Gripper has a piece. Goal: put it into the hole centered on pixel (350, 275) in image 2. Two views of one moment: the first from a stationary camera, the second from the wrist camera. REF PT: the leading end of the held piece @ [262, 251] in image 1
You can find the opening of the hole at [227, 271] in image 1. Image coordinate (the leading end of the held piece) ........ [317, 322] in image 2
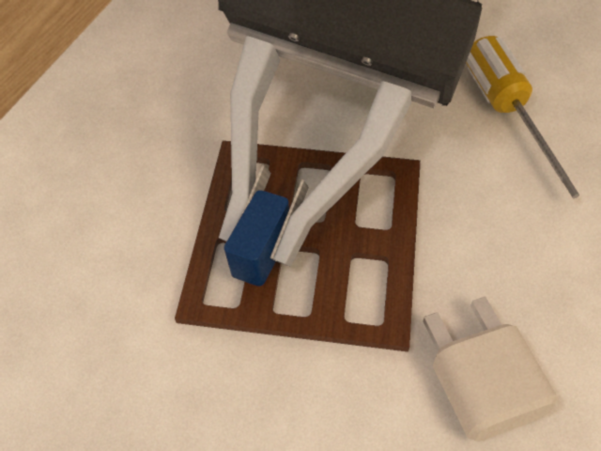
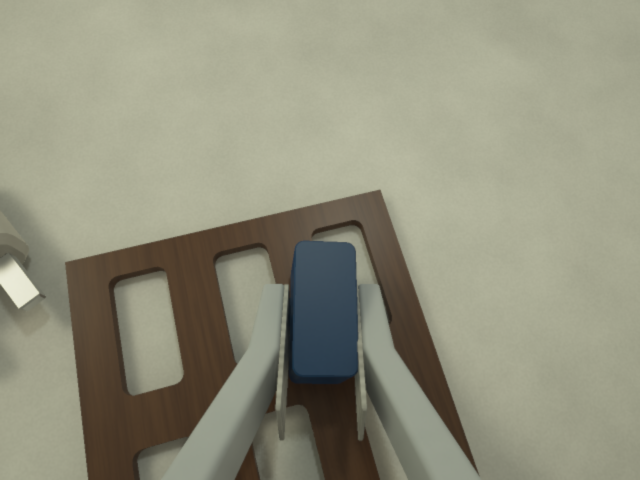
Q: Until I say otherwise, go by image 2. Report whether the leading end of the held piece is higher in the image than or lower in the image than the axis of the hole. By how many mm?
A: lower, 15 mm

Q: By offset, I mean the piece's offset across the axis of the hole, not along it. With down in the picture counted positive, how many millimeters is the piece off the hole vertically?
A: 15 mm

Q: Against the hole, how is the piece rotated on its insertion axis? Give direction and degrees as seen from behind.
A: Clockwise 15°
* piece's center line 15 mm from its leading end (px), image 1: [258, 232]
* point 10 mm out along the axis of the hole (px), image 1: [225, 259]
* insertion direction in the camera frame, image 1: [0.01, 0.57, 0.82]
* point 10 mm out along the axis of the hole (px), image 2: [354, 266]
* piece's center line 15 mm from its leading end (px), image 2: [322, 311]
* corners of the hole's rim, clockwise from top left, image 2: [309, 230], [360, 218], [394, 324], [340, 339]
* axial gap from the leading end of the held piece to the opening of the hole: 2 mm
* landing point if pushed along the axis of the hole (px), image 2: [317, 323]
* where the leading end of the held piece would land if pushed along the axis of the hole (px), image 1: [262, 253]

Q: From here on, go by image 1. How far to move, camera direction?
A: 7 mm toward the camera.

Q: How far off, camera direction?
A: 7 mm too far from the camera.
